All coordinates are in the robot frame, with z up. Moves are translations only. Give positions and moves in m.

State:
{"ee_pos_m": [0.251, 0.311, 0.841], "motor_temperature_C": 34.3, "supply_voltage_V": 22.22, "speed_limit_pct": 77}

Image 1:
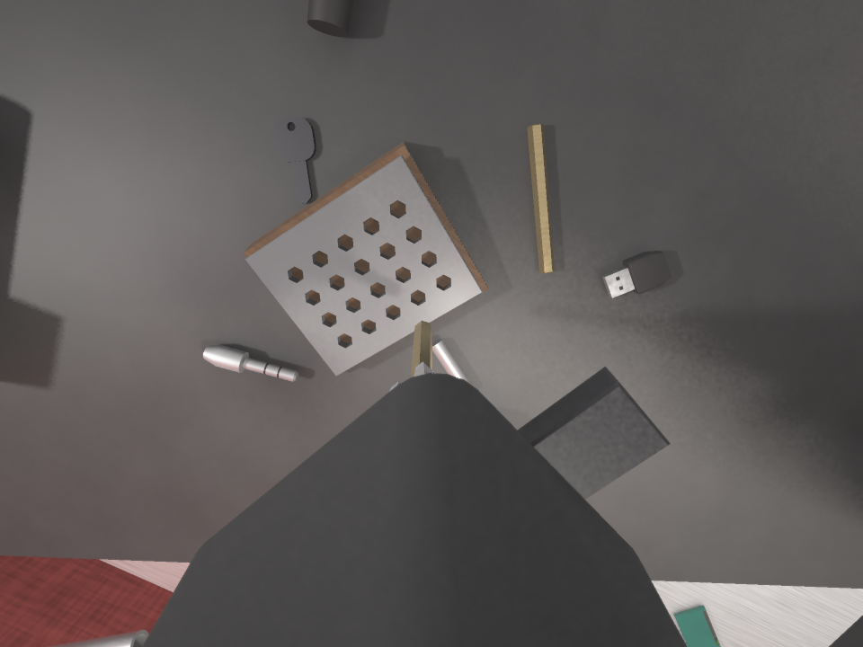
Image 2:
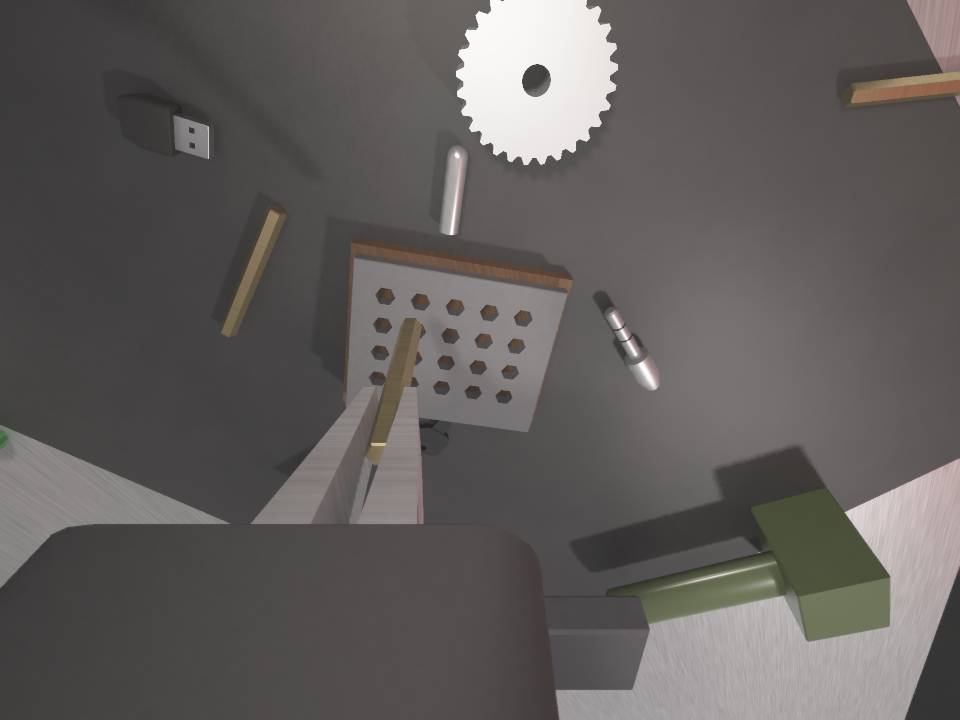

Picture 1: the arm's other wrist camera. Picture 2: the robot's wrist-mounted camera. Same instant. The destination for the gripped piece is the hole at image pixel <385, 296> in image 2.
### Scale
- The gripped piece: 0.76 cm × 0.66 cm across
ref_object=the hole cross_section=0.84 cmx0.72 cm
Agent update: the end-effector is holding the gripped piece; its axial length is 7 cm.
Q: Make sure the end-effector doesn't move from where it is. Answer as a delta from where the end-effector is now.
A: [0.000, 0.000, 0.000]
